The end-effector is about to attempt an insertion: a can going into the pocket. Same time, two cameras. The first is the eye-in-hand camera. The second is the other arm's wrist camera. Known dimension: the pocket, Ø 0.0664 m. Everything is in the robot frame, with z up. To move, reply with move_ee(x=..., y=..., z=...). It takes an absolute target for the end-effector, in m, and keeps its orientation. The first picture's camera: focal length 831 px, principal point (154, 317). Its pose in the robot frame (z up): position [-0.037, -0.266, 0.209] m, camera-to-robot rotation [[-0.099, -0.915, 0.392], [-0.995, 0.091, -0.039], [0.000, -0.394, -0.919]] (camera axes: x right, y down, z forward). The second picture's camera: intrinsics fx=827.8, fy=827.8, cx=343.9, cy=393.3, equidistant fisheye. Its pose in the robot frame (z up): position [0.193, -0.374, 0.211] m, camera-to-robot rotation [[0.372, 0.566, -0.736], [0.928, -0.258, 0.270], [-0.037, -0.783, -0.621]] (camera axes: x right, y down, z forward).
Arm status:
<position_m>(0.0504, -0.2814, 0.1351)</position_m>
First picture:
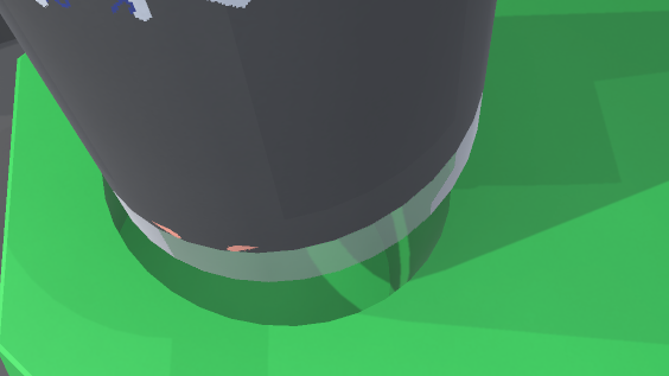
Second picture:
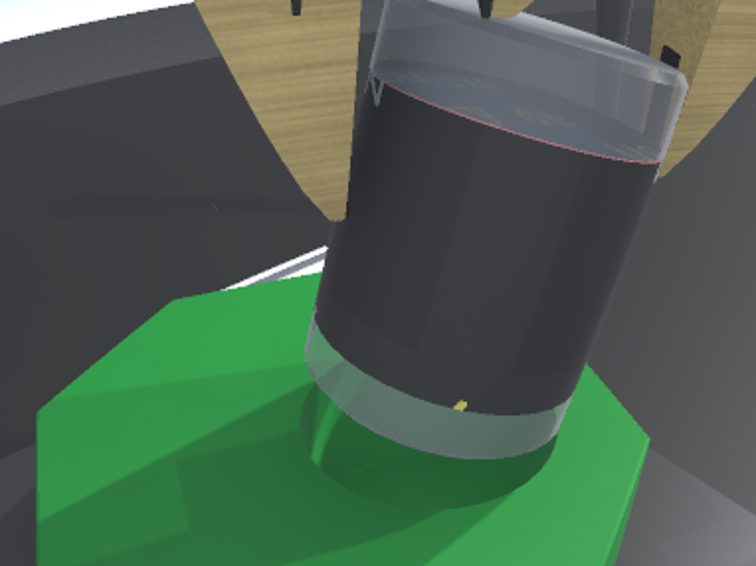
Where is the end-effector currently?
(0.0504, -0.2814, 0.1351)
